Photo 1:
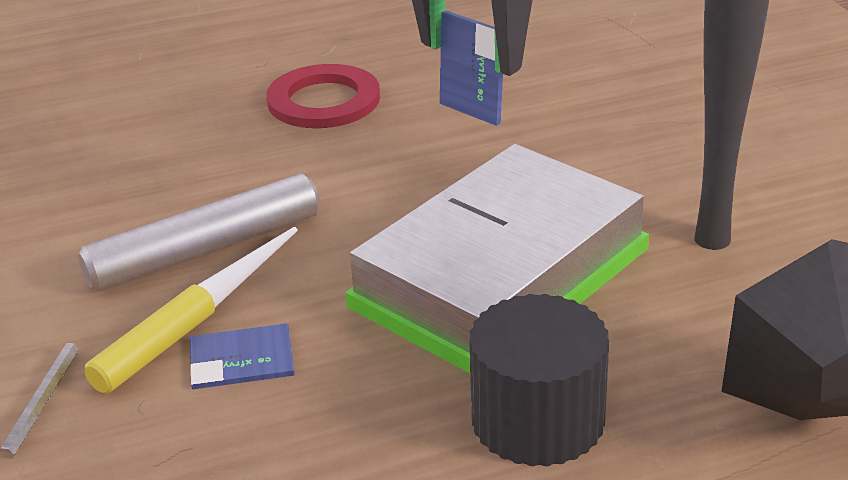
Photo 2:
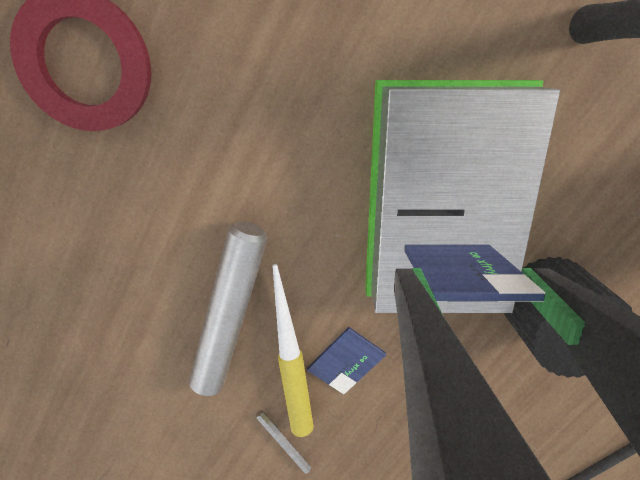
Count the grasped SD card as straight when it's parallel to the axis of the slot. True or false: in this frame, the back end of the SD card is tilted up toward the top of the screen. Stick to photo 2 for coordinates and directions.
True
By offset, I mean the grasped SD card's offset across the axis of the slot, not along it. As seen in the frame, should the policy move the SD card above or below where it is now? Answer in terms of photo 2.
Below
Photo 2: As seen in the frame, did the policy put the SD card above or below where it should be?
Above
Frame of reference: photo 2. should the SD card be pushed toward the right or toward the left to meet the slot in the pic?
toward the right
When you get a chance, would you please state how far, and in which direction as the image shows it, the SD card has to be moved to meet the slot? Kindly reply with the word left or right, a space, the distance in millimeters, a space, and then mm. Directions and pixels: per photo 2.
right 4 mm
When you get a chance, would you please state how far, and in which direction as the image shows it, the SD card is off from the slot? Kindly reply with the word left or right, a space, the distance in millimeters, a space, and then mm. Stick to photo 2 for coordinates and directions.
left 4 mm
